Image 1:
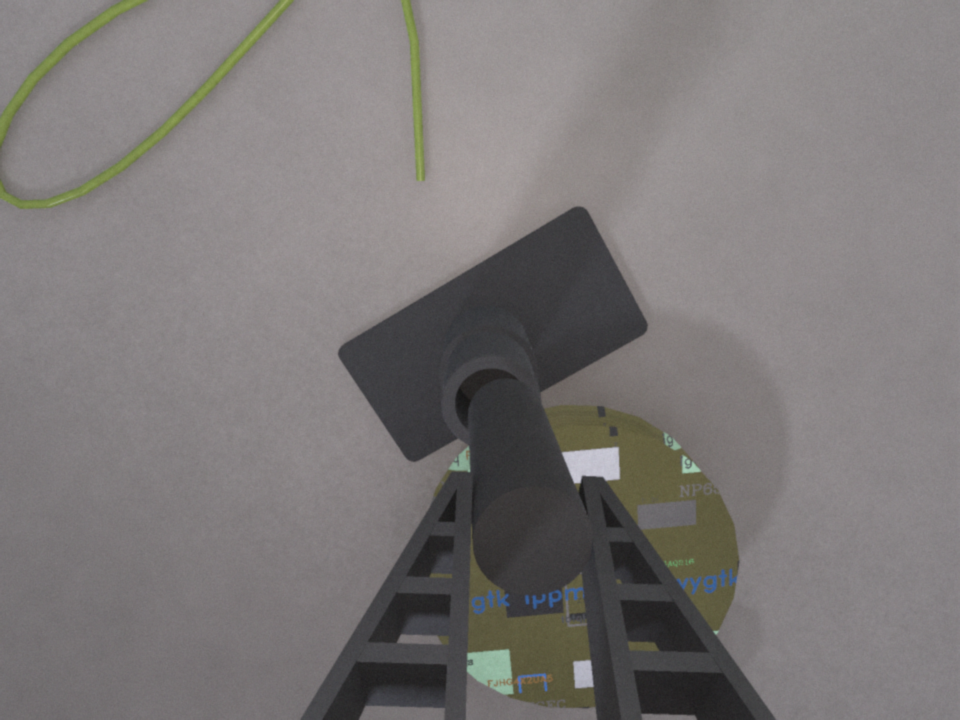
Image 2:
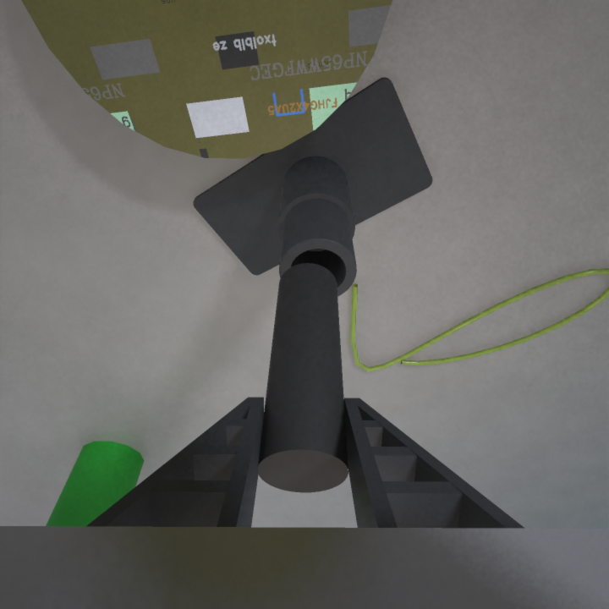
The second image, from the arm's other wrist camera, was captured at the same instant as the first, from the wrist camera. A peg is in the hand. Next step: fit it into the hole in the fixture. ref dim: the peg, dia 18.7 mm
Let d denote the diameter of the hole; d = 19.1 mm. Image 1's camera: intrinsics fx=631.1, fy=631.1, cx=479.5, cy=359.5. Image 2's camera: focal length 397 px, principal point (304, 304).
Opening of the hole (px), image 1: (491, 403)
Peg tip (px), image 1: (505, 414)
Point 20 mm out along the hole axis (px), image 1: (493, 430)
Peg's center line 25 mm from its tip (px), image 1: (513, 453)
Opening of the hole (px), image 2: (317, 272)
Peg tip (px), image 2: (307, 286)
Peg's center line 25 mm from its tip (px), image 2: (306, 344)
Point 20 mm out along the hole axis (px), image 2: (319, 312)
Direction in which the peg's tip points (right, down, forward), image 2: [0.02, -0.66, 0.75]
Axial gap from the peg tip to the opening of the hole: 8.1 mm
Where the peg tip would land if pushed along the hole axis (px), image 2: (307, 272)
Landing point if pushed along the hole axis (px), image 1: (504, 404)
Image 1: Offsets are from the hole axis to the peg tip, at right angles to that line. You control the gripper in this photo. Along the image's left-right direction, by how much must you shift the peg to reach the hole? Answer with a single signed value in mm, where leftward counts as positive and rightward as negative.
+3.3 mm
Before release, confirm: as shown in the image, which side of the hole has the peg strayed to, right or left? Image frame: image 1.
Right
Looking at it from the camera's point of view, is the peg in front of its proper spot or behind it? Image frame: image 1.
behind
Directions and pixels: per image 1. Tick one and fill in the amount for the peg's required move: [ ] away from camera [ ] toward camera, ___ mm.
Toward camera, 0.7 mm
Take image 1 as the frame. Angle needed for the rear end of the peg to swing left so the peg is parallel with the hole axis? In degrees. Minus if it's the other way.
1
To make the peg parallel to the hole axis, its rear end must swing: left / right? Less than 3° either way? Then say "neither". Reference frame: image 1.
neither
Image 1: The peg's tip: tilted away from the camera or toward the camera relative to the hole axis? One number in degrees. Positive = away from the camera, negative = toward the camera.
0
